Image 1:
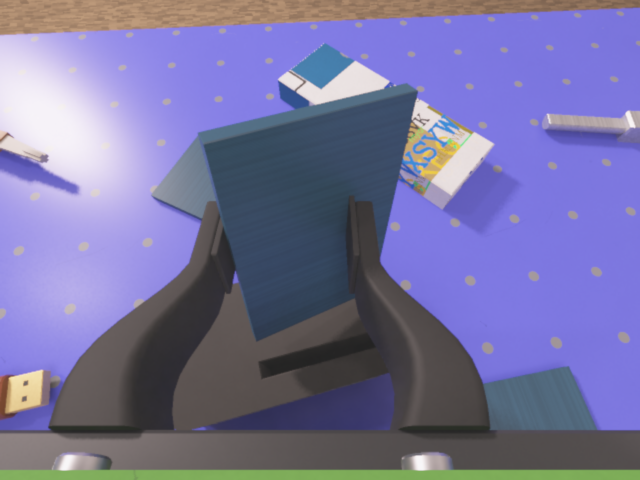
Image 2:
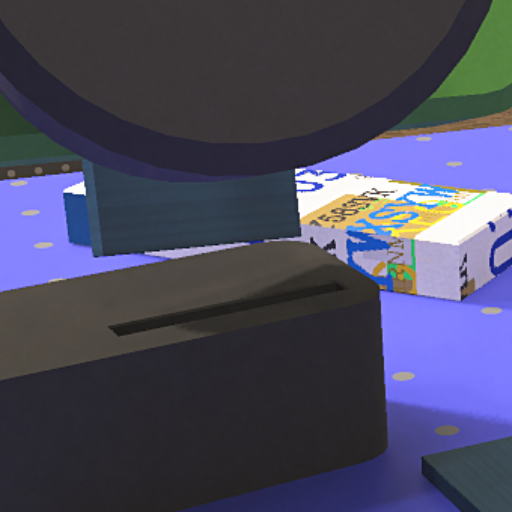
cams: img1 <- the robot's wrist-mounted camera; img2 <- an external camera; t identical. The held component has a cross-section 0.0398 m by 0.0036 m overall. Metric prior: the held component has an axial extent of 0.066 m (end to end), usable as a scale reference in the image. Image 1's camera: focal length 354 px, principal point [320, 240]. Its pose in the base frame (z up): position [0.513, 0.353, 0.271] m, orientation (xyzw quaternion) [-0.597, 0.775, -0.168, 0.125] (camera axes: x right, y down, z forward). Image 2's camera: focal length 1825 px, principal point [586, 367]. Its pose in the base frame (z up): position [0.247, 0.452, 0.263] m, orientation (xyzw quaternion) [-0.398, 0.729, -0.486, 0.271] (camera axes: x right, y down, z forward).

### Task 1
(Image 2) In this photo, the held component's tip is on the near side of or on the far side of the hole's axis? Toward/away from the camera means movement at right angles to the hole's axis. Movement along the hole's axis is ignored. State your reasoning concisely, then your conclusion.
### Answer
Leading end at [201, 246], hole at [231, 306]
Gap along the axis ≈ 7.4 mm
Pushed straight in, it lands at [205, 286]
Its miss has a component of 22.1 px to the far side
Scale that way ≈ 1.94 px/mm
Offset = 22.1 / 1.94 = 11.4 mm
Final answer: far side
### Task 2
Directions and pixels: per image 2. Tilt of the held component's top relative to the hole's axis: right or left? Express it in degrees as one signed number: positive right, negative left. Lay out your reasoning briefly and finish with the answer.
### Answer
Leading end at [201, 246]
10 mm back along its center line: [195, 189]
If it were straight, that would be at [196, 191]
The difference has a component of 1.2 px left
At about 5.91 px/mm, that's 1.2 / 5.91 = 0.2 mm
Its top leans asin(0.2 / 10) = 1° that way, so its leading end points right
Final answer: -1
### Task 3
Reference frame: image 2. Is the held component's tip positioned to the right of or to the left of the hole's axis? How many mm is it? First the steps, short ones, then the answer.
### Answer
Leading end at [201, 246], hole at [231, 306]
Gap along the axis ≈ 7.4 mm
Pushed straight in, it lands at [205, 286]
Its miss has a component of 24.7 px left
Scale that way ≈ 5.89 px/mm
Offset = 24.7 / 5.89 = 4.2 mm
Final answer: left, 4.2 mm
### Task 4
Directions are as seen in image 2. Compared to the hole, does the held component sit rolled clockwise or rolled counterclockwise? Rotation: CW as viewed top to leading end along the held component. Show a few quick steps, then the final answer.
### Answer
Across its leading end, its midline runs from [98, 257] to [296, 237]
Matched to the hole, that would run from [88, 257] to [307, 236]
So it's rolled about 12° counterclockwise
Final answer: counterclockwise
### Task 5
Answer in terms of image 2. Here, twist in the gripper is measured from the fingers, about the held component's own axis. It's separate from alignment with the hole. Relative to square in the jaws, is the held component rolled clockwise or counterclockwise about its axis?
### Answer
counterclockwise
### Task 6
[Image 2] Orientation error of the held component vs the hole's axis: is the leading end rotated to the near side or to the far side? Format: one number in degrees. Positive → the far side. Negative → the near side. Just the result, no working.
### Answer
-17
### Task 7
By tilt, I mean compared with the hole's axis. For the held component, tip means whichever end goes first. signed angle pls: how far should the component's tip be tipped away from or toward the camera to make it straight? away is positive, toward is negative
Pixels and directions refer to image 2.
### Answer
+17°
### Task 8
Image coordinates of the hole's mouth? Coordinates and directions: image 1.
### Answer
[325, 352]
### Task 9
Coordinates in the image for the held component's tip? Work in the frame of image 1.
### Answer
[315, 310]
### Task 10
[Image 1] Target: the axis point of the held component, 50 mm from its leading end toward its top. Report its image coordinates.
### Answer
[316, 183]
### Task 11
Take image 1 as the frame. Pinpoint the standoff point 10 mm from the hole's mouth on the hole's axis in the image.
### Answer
[326, 348]
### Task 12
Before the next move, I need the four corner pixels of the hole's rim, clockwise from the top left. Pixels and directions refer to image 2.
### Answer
[109, 326], [335, 280], [347, 288], [119, 335]
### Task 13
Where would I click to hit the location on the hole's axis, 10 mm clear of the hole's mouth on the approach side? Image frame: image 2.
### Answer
[226, 251]
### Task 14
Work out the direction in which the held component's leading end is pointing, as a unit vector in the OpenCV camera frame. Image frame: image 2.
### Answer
[0.09, 0.99, 0.10]
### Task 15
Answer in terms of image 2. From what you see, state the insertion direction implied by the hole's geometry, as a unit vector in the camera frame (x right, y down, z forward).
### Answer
[0.01, 0.92, 0.38]
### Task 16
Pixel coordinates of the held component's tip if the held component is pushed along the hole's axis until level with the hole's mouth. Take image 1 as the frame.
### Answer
[315, 315]
